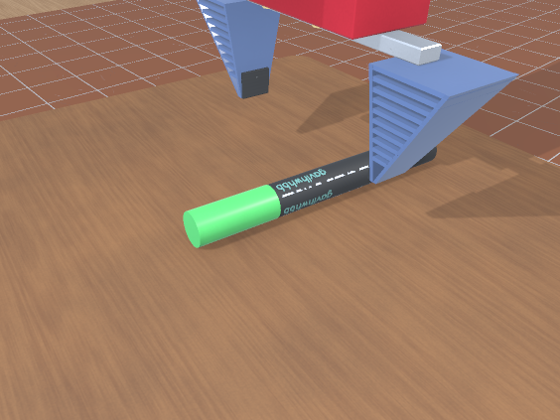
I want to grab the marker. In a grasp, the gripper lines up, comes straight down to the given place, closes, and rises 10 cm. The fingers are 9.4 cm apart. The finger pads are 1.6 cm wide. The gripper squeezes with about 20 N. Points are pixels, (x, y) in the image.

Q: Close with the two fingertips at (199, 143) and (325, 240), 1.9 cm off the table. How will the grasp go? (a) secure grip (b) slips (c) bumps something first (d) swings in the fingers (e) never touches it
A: e
